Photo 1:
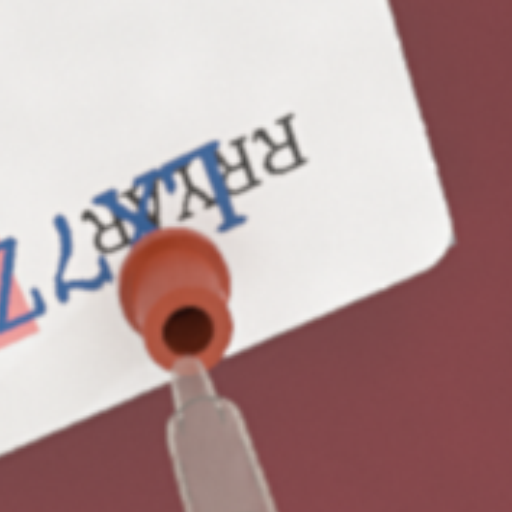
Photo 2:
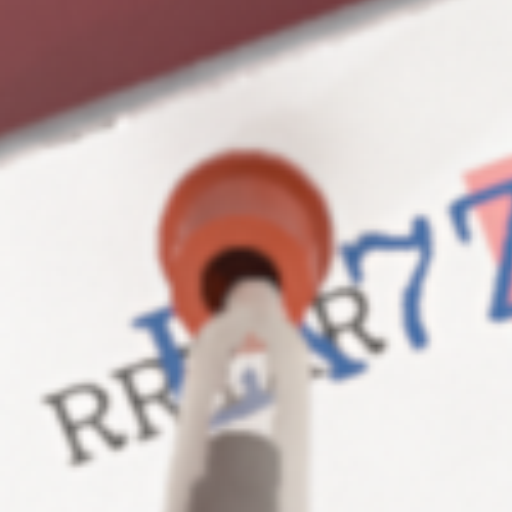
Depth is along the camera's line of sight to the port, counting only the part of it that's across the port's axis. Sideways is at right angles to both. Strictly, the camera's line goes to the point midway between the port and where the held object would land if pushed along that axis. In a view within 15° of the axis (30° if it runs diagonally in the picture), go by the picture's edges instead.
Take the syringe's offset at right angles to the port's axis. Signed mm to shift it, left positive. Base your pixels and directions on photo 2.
1.5 mm
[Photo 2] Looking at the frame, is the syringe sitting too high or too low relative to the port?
Too high
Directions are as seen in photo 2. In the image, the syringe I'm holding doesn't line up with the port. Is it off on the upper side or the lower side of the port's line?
upper
